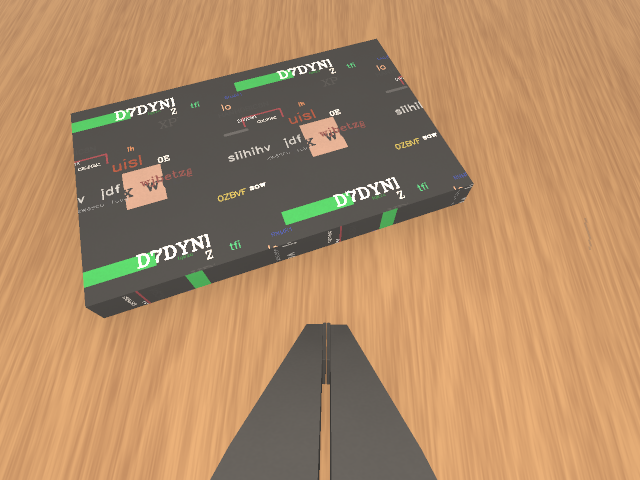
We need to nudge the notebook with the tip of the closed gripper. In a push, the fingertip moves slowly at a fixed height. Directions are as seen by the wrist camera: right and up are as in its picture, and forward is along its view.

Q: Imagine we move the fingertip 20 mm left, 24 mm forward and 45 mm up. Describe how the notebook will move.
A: It slides along with almost no turn.

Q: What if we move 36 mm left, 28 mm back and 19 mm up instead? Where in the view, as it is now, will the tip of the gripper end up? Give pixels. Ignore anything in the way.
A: [192, 287]
